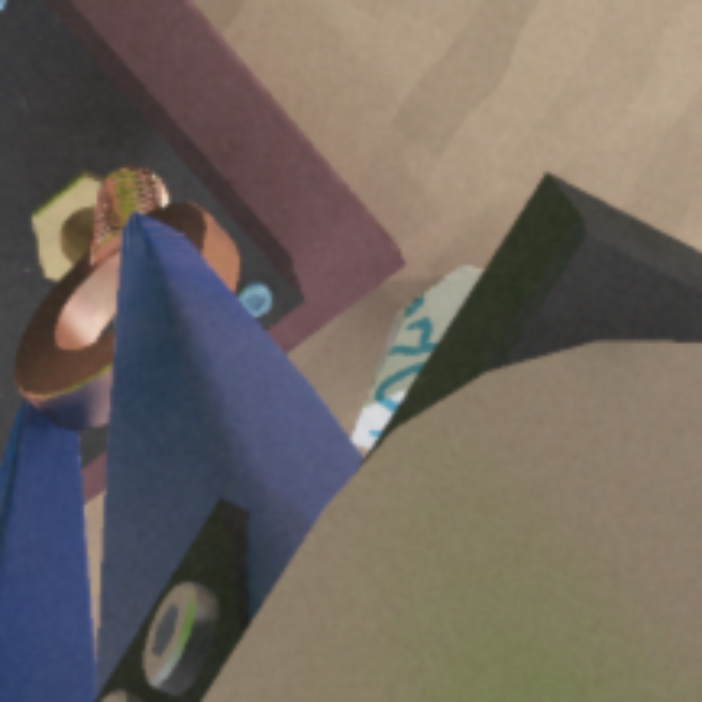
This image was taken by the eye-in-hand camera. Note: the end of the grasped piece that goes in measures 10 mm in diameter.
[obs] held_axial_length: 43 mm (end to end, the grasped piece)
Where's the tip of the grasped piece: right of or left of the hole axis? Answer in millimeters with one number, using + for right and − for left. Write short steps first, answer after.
Tip at (132, 196), hole at (94, 238)
Gap along the axis ≈ 11.2 mm
Pushed straight in, it lands at (130, 167)
Its miss has a component of 39.2 px right
Scale that way ≈ 6.86 px/mm
Offset = 39.2 / 6.86 = 5.7 mm
So: 5.7
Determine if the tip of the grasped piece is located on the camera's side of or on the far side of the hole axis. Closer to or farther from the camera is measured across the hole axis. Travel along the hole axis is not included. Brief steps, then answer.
Tip at (132, 196), hole at (94, 238)
Gap along the axis ≈ 11.2 mm
Pushed straight in, it lands at (130, 167)
Its miss has a component of 69.2 px towards the camera
Scale that way ≈ 6.42 px/mm
Offset = 69.2 / 6.42 = 10.8 mm
So: Camera's side
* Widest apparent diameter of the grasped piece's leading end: 69 px
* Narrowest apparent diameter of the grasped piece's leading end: 60 px
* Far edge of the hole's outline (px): (95, 271)
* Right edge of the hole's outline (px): (129, 237)
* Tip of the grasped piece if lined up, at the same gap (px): (94, 271)
